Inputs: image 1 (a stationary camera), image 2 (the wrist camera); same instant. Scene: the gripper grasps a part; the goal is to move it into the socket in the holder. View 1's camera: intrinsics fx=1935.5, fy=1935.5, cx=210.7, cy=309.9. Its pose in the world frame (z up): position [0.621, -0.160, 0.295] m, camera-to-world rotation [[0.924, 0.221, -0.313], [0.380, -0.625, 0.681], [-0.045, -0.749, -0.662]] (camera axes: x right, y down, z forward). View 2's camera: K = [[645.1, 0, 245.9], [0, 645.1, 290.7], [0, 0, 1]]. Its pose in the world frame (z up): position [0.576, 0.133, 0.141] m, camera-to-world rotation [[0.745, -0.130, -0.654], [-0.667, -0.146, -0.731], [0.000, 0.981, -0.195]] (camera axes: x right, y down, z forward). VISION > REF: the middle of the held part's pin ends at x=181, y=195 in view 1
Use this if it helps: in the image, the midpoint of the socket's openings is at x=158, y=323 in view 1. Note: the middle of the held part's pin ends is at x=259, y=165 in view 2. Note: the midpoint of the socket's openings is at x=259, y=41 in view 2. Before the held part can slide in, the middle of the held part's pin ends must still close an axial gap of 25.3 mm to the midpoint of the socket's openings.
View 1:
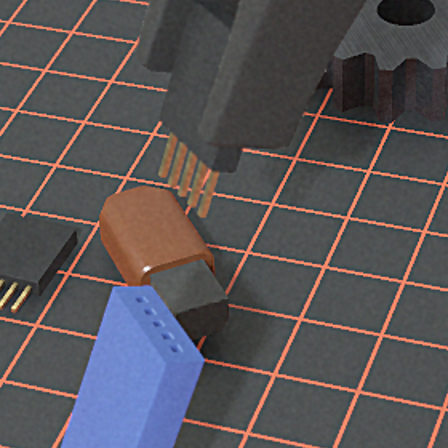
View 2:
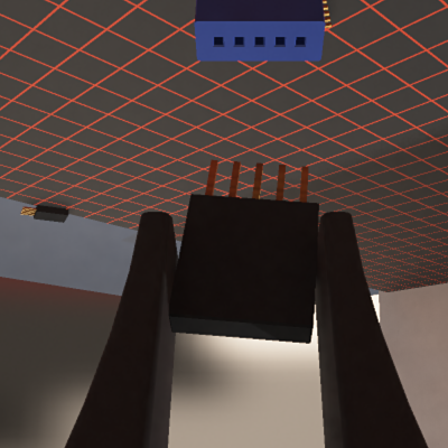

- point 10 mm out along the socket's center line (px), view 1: x=175, y=274
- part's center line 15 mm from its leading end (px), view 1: x=206, y=110
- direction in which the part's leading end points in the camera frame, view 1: [-0.27, 0.87, 0.42]
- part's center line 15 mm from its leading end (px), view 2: x=250, y=241
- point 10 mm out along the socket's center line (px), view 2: x=260, y=80
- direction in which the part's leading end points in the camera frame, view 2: [0.10, -0.82, 0.56]
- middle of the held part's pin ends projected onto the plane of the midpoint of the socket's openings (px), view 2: x=258, y=60
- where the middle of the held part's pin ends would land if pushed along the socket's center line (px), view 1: x=138, y=323
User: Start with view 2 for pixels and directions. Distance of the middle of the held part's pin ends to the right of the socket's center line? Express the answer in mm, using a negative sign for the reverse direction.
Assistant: -0.3
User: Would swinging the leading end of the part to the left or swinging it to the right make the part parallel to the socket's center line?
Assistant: left
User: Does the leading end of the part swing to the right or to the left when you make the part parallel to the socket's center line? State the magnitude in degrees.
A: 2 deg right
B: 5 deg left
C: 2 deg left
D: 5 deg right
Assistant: B
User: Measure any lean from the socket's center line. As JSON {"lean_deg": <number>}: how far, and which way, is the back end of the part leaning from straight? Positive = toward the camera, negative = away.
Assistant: {"lean_deg": 2}
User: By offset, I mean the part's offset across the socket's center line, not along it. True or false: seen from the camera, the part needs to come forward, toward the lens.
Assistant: True
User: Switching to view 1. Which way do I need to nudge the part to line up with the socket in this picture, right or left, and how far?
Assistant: Right, 3.2 mm
